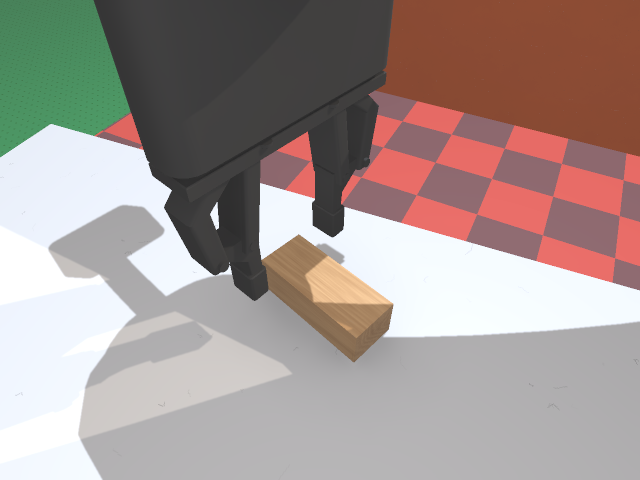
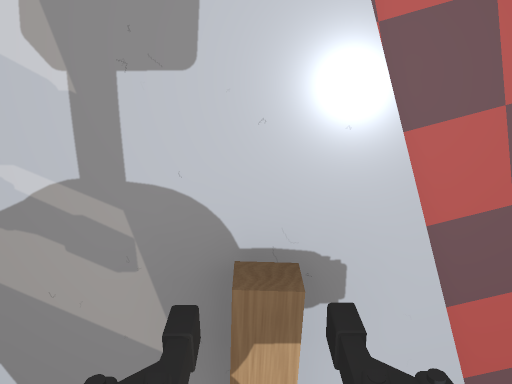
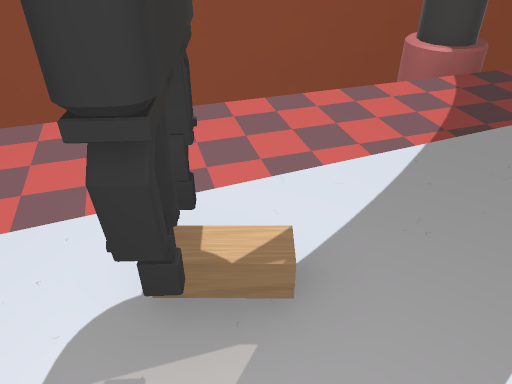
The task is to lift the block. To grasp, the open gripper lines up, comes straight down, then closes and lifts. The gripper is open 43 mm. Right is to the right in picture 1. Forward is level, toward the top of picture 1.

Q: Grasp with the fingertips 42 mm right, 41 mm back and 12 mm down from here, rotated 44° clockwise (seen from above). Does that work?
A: No.
